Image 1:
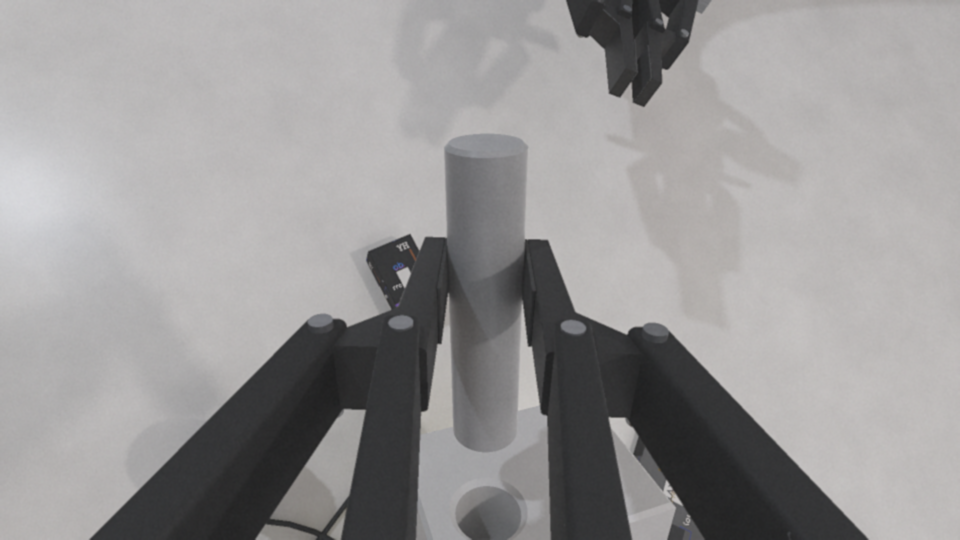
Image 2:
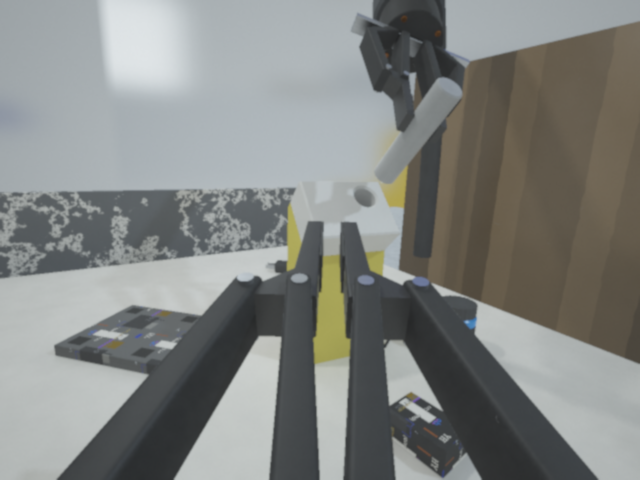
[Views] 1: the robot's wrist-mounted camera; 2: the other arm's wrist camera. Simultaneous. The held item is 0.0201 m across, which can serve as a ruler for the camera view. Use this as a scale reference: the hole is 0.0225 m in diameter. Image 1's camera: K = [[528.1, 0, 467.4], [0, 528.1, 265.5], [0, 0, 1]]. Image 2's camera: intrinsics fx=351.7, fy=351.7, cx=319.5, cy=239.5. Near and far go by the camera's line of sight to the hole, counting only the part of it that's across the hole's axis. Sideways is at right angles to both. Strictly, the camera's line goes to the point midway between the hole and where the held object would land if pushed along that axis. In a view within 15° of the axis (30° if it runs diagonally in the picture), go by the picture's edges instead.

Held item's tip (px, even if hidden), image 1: x=485, y=430
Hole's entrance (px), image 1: x=488, y=509
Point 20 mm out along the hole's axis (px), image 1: x=490, y=467
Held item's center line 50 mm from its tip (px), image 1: x=485, y=291
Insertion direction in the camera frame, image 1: [-0.01, 0.89, 0.46]
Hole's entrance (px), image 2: x=365, y=196
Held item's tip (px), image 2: x=383, y=175
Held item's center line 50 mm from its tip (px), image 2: x=416, y=132
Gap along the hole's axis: 33 mm
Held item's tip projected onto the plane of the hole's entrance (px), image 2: x=367, y=199
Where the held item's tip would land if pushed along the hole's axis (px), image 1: x=482, y=502

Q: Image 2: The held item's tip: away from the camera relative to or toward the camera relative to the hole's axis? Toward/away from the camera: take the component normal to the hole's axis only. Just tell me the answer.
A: Toward

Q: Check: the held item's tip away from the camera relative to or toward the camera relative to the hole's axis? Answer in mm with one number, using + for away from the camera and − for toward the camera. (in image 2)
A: -2

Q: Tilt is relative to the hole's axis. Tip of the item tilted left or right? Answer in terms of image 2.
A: Left

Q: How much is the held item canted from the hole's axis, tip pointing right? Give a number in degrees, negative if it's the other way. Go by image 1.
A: 1

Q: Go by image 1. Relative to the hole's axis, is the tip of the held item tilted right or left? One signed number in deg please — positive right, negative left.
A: 1
